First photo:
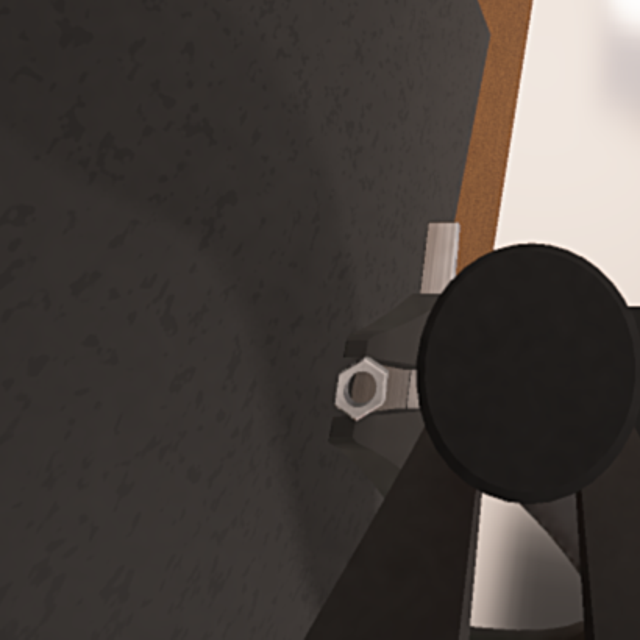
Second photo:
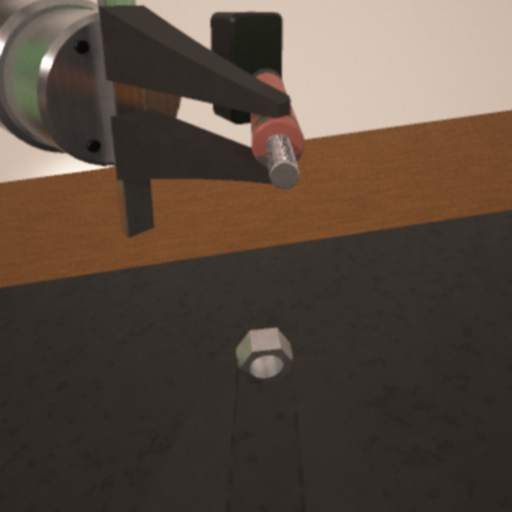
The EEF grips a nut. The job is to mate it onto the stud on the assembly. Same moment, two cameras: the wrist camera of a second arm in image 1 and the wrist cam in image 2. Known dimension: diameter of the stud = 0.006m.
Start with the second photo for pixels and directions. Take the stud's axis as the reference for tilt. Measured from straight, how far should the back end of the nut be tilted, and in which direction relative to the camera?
9°, toward the camera

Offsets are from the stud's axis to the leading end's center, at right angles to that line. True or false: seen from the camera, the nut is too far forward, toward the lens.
False

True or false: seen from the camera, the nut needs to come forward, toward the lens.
True

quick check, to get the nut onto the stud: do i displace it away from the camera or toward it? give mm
toward the camera, 34.4 mm

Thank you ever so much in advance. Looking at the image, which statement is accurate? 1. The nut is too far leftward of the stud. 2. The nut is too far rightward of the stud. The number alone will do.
1

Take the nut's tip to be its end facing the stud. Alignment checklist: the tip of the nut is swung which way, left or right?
left
